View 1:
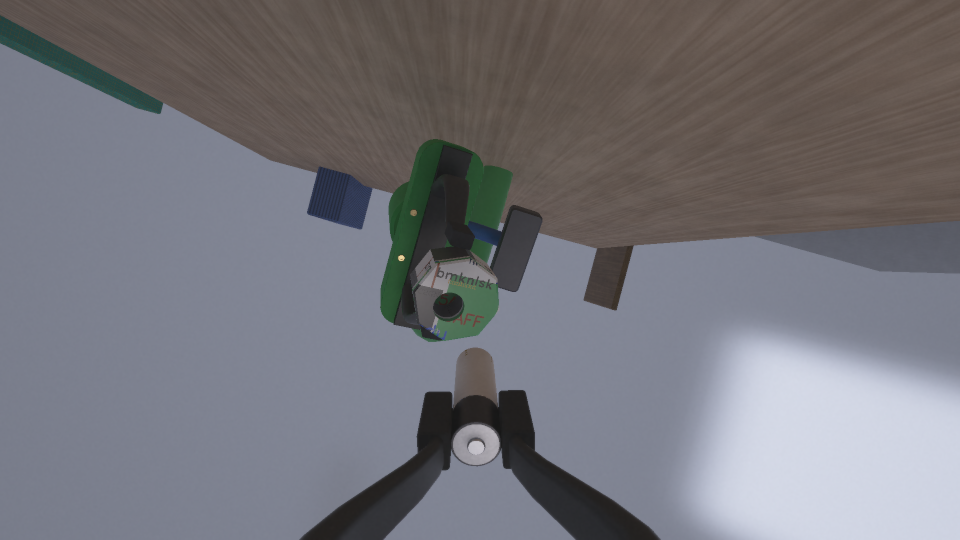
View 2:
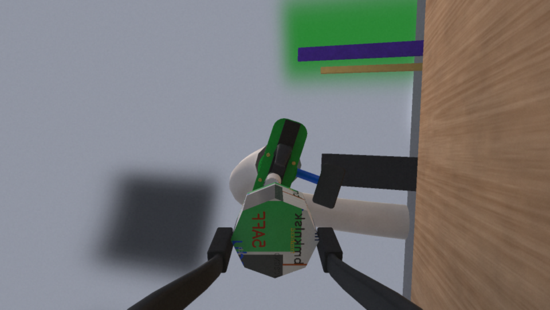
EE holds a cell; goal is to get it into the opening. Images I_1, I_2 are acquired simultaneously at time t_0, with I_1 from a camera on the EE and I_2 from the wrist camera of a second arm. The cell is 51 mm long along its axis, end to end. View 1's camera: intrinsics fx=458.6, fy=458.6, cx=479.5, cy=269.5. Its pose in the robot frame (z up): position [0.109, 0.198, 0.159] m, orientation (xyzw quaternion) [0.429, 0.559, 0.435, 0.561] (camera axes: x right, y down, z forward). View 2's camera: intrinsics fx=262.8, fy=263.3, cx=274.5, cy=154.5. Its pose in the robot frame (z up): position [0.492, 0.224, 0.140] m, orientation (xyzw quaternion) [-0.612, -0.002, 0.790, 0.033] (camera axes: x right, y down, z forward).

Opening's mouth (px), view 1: [448, 307]
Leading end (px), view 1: [474, 364]
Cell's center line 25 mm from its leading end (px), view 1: [475, 398]
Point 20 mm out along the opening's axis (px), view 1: [454, 324]
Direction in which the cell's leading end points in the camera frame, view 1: [-0.02, -0.24, 0.97]
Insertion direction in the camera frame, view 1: [-0.20, -0.32, 0.93]
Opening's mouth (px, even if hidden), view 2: [268, 222]
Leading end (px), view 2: [271, 186]
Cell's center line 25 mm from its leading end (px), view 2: [273, 182]
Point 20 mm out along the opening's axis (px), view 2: [269, 208]
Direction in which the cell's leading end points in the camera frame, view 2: [-0.03, 0.04, -1.00]
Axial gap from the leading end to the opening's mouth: 56.9 mm
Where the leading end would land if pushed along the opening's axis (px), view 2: [270, 219]
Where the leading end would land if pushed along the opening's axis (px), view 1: [453, 305]
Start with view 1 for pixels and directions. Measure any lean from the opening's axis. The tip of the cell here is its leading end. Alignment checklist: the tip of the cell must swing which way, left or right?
left
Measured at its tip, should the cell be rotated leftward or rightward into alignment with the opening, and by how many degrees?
Leftward, 8°
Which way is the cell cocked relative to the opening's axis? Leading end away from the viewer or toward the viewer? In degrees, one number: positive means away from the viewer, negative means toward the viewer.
8
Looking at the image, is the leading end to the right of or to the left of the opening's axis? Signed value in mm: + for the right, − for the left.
2.4
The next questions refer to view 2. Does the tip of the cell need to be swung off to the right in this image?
Yes.
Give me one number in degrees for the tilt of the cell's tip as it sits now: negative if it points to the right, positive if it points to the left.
+2°
